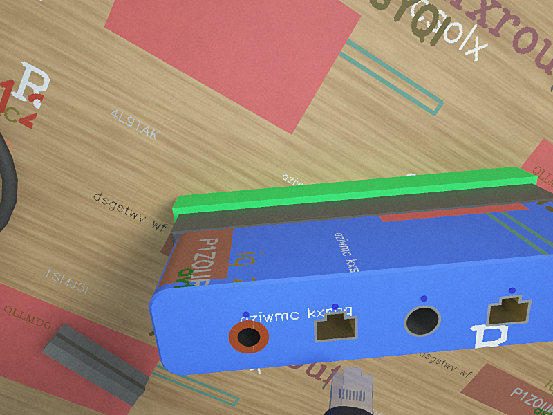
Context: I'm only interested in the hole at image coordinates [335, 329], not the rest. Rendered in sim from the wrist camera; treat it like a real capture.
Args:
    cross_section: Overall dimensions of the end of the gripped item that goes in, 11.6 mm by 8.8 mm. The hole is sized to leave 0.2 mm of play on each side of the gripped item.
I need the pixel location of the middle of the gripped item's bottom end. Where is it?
[352, 380]

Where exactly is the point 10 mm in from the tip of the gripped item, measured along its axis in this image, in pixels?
[351, 408]

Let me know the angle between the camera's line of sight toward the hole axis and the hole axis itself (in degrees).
38.2°

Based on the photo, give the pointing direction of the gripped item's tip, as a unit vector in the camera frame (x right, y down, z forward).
[0.20, -0.38, 0.90]

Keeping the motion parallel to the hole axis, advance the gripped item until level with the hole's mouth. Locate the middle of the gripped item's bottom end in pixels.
[344, 354]

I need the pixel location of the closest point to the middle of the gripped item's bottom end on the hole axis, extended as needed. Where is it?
[342, 354]

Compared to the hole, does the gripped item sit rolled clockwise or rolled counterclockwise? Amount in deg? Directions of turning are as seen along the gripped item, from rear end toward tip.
Clockwise, 1.7°

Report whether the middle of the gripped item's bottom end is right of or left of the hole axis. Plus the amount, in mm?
Right, 0.5 mm

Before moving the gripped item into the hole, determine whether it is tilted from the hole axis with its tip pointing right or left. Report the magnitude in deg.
Right, 14.0°

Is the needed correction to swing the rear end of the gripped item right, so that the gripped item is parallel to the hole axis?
Yes

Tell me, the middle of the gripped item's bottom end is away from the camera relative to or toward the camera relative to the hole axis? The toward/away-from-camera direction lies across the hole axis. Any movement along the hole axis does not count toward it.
Away

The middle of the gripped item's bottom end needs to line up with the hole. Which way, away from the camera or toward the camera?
Toward

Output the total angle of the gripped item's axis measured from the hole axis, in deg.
14.1°
